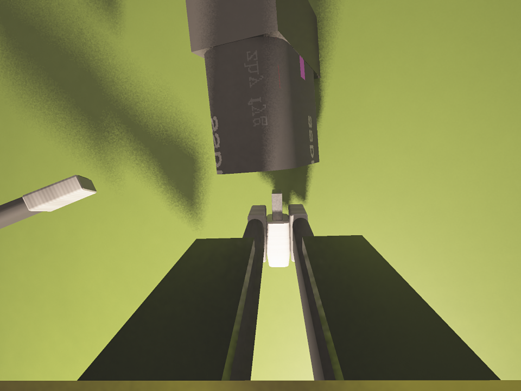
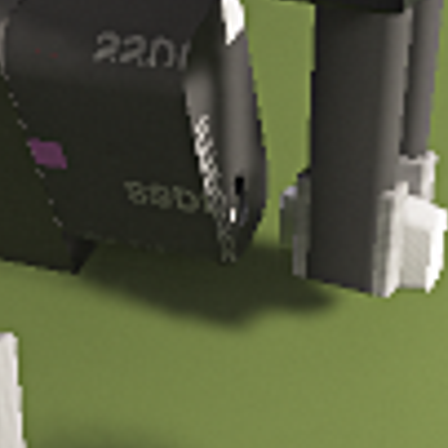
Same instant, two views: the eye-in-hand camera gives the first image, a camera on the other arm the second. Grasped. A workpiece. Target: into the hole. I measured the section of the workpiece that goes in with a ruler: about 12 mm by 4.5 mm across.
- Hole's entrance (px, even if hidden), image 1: [284, 165]
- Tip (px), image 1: [276, 191]
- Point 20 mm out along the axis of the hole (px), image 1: [287, 210]
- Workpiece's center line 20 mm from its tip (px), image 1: [278, 234]
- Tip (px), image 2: [283, 216]
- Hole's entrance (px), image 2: [241, 199]
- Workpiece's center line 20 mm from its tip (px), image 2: [376, 237]
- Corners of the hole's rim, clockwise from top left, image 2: [241, 169], [249, 213], [241, 228], [232, 184]
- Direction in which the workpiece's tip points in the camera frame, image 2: [-0.91, -0.23, 0.35]
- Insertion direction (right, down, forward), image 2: [-0.93, -0.17, 0.32]
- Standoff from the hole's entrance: 0.0112 m
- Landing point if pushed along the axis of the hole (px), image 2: [233, 208]
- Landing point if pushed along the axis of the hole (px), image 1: [274, 165]
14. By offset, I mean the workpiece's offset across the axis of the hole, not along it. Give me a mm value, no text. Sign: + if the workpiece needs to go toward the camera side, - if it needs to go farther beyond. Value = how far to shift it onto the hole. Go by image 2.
-3.5
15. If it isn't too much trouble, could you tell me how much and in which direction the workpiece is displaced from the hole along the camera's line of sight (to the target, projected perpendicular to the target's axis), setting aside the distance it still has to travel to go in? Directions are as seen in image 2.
3.5 mm toward the camera
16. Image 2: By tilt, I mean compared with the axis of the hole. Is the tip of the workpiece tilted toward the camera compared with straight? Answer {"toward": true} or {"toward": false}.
{"toward": false}
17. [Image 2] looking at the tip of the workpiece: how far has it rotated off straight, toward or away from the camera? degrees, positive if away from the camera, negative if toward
+2°
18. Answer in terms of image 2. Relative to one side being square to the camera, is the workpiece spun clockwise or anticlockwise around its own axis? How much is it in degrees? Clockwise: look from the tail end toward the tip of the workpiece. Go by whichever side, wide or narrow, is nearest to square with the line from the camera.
Hard to tell from this view: somewhere between 1° anticlockwise and 36° anticlockwise. A closer look or another angle would help.
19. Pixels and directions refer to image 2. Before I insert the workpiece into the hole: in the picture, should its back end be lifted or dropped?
Lifted
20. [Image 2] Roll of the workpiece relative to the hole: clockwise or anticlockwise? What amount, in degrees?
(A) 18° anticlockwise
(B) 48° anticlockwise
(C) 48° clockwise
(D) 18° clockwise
D
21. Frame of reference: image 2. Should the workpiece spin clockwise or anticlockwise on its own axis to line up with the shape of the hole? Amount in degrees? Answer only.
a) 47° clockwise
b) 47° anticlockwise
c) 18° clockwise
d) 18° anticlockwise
d
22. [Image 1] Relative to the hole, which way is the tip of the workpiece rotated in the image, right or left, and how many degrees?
Right, 3 degrees
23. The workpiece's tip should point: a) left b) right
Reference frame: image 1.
a
